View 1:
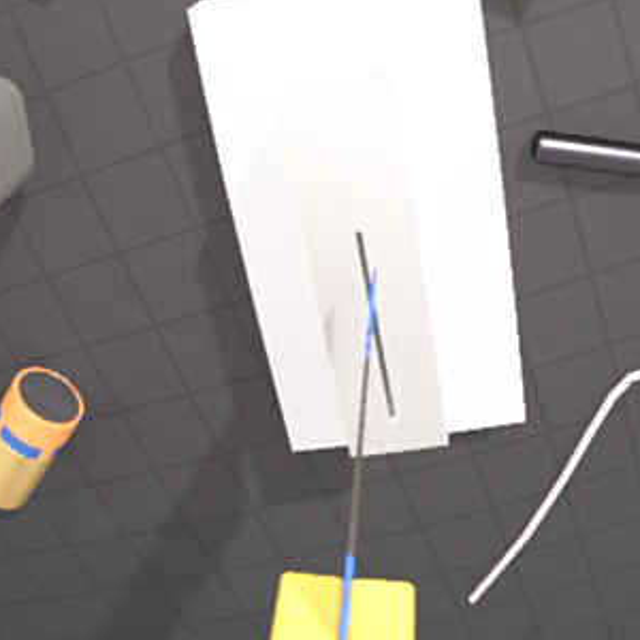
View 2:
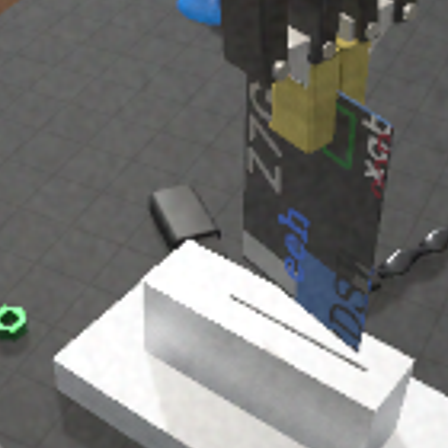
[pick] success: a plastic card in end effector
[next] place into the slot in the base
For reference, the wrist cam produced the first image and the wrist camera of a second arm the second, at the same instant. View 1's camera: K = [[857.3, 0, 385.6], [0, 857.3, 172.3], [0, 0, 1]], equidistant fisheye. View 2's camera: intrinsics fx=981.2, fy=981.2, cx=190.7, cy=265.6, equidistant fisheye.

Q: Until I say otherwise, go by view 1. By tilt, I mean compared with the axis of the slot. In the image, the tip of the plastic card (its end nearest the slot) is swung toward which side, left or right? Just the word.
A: right
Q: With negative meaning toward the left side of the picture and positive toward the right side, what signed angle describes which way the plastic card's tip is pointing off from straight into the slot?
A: +2°
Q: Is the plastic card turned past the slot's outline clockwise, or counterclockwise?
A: clockwise
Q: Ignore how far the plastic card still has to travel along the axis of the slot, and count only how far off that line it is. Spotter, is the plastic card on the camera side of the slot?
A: No
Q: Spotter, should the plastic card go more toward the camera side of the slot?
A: Yes
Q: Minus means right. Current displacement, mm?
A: 2.5 mm
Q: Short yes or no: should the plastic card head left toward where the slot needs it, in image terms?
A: No
